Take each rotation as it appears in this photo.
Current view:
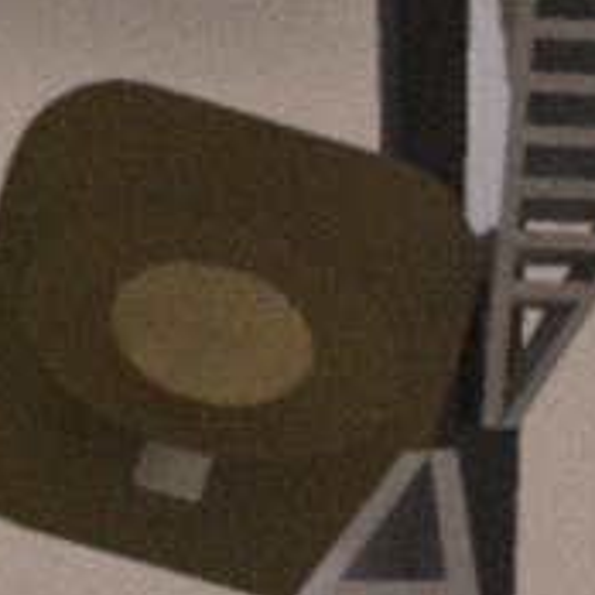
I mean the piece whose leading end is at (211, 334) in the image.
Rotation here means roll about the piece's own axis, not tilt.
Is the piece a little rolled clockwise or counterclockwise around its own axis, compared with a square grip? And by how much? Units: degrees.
Clockwise, 14°

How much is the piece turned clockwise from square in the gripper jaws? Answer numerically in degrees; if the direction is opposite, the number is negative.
14
